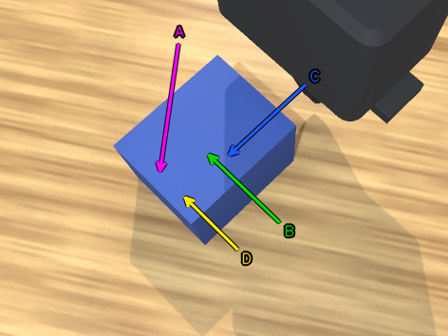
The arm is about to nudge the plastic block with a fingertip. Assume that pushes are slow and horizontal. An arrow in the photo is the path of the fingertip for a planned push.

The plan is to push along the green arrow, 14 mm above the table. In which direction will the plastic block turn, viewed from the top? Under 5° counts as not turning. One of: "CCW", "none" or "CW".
none
